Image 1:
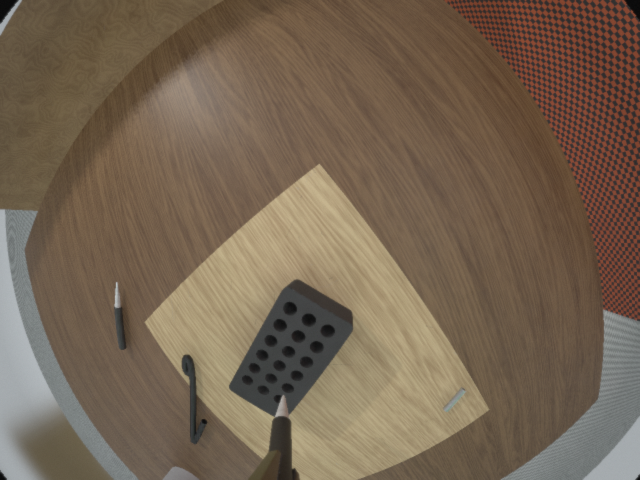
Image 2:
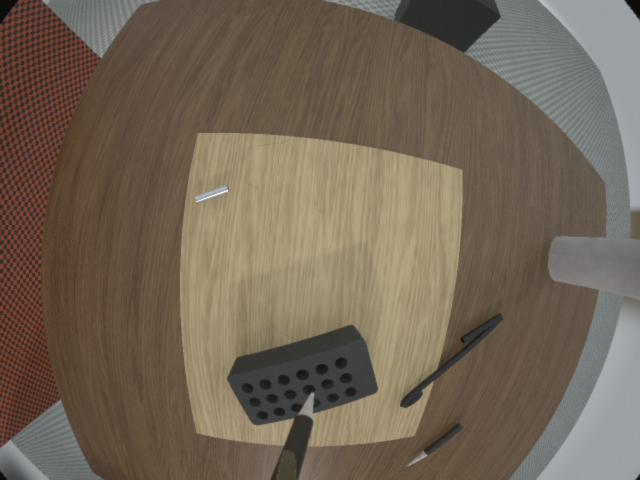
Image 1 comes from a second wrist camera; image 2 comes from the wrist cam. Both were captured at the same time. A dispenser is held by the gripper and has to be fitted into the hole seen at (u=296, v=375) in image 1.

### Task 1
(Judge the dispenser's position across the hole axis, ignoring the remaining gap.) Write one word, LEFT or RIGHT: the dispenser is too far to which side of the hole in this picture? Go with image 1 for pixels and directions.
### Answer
LEFT

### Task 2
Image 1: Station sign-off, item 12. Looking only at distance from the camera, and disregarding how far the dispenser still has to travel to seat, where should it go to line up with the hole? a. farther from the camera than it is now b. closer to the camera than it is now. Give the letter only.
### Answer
b

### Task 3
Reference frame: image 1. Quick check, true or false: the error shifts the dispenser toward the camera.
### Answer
False

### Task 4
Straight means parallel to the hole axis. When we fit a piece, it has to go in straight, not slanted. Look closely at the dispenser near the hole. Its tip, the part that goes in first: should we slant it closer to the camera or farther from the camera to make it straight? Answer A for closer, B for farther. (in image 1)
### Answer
A

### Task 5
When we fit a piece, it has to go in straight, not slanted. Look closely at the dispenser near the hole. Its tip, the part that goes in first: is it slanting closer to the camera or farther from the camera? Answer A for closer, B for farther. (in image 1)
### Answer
B

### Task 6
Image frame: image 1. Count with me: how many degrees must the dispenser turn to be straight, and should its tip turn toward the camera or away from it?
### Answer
10.3 degrees, toward the camera.

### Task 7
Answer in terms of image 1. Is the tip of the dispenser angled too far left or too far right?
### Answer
Too far left
